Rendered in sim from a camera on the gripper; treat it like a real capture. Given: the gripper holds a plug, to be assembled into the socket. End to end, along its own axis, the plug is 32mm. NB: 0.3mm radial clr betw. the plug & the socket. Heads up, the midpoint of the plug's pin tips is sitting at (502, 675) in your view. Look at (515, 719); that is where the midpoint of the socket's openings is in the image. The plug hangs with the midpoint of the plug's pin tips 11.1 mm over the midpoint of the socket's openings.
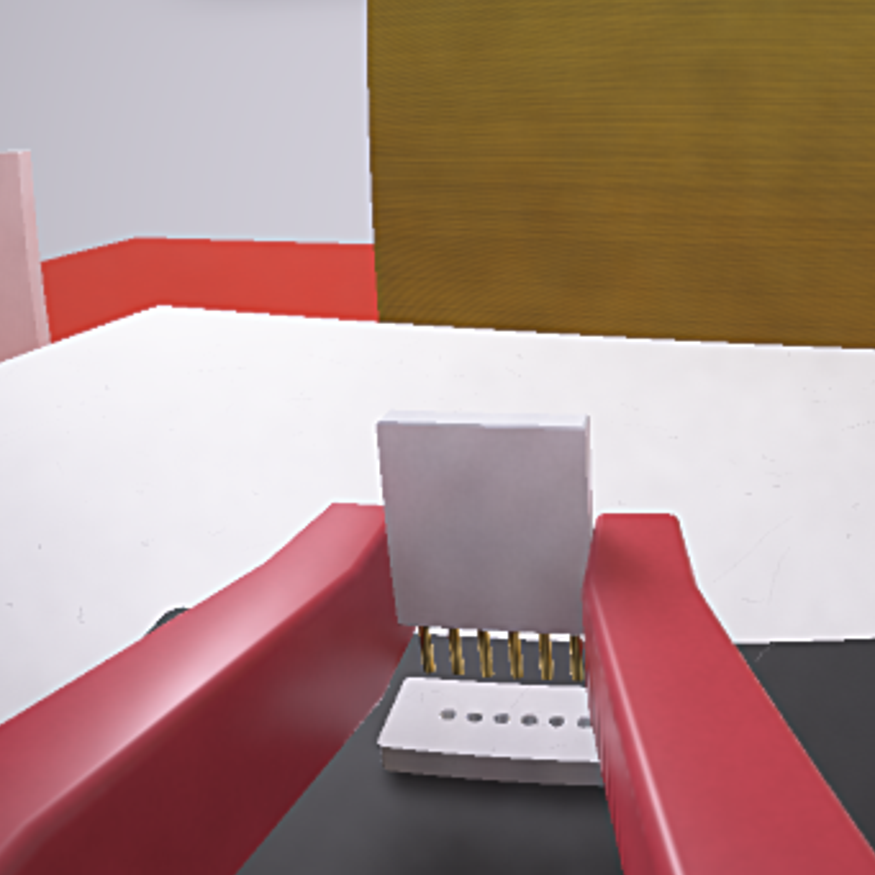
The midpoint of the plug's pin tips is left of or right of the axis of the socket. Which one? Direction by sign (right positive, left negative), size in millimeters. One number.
-1.0
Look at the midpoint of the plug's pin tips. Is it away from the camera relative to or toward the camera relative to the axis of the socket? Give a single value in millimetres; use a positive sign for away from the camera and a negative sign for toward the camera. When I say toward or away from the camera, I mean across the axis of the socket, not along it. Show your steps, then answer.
Lower end at (502, 675), socket at (515, 719)
Gap along the axis ≈ 11.1 mm
Pushed straight in, it lands at (510, 746)
Its miss has a component of 27.1 px toward the camera
Scale that way ≈ 4.95 px/mm
Offset = 27.1 / 4.95 = 5.5 mm
So: -5.5
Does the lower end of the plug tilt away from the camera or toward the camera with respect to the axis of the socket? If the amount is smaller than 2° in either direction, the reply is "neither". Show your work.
If it were straight, the plug would be seen about 54° from end-on
It's seen about 57° from end-on
Its tail end leans 57 - 54 = 3° away from the camera, so its lower end points toward the camera
So: toward
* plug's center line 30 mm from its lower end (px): (483, 432)
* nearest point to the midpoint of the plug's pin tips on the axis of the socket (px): (507, 648)
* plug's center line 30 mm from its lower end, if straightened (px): (480, 436)
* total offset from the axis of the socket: 5.6 mm
